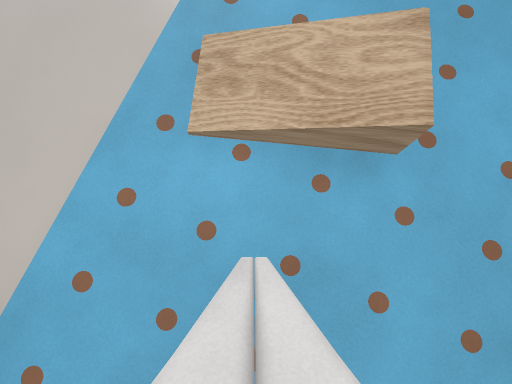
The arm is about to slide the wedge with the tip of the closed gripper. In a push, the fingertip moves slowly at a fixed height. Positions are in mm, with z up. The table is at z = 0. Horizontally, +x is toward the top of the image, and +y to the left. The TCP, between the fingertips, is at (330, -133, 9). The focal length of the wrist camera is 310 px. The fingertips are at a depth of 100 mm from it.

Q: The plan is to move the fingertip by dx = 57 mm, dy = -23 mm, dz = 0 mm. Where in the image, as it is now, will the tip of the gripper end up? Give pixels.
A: (318, 115)

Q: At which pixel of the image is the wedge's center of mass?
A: (327, 84)

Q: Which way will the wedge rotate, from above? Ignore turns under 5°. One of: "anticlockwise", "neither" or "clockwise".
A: neither
